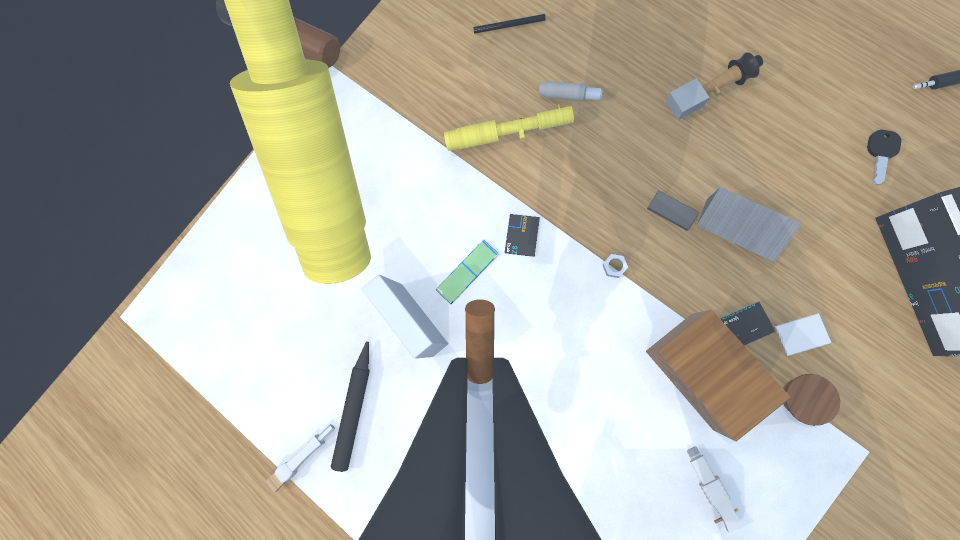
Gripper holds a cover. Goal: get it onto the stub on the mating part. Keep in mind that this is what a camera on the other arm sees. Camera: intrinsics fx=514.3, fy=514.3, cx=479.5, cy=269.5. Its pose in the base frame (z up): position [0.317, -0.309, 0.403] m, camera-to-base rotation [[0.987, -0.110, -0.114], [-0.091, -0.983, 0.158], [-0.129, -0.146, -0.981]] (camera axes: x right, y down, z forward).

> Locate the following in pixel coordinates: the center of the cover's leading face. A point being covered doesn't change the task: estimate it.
[337, 263]

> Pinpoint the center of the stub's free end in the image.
[479, 307]

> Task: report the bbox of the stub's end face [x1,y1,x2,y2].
[465, 299, 494, 316]

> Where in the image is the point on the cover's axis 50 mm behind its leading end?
[264, 25]

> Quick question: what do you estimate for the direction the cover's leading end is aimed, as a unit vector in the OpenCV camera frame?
[0.07, 0.78, 0.62]

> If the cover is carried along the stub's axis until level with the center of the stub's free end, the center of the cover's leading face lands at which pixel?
[339, 277]

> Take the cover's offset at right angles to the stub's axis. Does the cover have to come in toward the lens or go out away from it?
in

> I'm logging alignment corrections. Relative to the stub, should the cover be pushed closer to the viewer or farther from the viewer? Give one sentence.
It should be pushed closer to the viewer.

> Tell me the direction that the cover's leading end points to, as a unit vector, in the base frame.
[-0.09, -0.68, -0.73]

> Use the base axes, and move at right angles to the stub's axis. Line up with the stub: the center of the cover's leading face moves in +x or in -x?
+x

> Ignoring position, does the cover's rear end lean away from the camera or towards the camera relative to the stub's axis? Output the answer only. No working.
Towards

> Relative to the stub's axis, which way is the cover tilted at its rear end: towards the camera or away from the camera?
Towards

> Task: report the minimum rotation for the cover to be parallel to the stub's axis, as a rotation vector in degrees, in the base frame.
[-8, 3, -2]

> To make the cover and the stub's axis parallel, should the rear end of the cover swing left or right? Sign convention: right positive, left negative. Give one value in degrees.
5.2
